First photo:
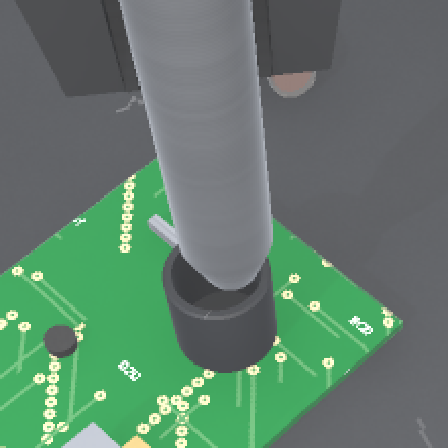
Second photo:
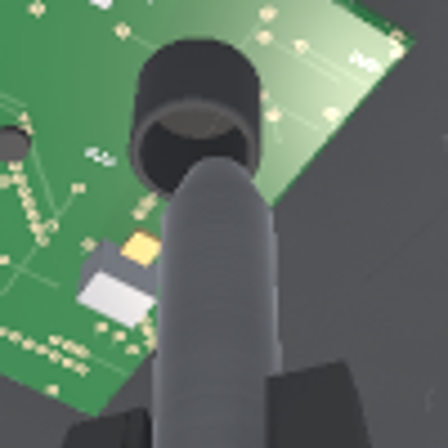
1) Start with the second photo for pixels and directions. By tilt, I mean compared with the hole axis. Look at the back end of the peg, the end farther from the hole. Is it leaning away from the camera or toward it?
Away
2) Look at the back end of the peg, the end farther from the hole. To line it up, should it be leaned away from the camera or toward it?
Toward it
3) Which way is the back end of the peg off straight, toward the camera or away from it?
Away from the camera, by 4.4°.
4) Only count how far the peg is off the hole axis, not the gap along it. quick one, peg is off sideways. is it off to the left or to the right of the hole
to the right
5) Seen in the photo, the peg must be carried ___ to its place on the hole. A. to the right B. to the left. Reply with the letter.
B
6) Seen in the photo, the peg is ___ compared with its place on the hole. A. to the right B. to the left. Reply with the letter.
A
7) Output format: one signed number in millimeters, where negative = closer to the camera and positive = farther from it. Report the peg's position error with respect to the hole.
1.2
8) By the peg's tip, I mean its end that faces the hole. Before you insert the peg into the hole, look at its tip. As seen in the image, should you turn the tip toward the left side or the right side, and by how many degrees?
The right side, 1.7 degrees
